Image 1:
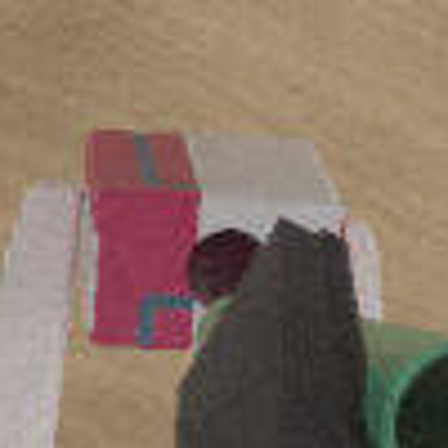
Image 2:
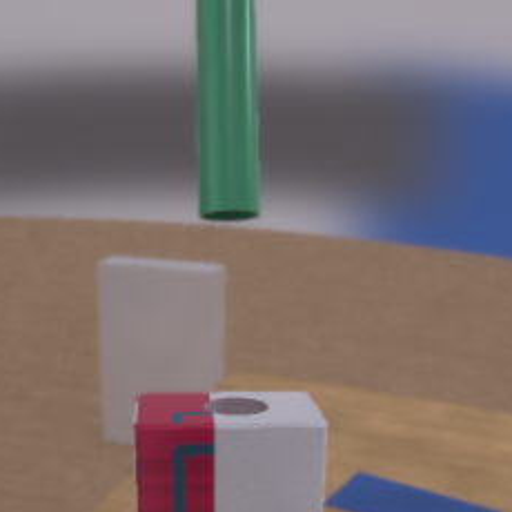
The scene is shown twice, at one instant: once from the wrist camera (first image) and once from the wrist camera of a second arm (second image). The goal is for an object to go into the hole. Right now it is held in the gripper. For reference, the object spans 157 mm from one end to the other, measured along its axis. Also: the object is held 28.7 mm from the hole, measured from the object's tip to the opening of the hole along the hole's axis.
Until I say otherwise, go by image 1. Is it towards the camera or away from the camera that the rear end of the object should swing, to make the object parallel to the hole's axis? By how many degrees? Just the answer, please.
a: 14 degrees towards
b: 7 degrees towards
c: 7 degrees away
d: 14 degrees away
d

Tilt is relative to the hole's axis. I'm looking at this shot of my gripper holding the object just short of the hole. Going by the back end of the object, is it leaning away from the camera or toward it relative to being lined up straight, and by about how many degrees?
Toward the camera, 14°

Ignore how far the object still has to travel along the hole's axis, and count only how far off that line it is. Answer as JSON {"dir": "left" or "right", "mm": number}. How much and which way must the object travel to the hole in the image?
{"dir": "right", "mm": 1.2}

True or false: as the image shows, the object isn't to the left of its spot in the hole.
False
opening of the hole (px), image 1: [229, 272]
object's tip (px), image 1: [238, 338]
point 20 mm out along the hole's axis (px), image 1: [245, 321]
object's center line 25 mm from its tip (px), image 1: [258, 345]
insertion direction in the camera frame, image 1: [-0.05, -0.09, 0.99]
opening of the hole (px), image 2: [236, 406]
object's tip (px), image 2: [229, 215]
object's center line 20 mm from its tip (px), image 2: [226, 87]
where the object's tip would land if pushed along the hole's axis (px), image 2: [225, 404]
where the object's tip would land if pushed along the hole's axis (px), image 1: [216, 265]
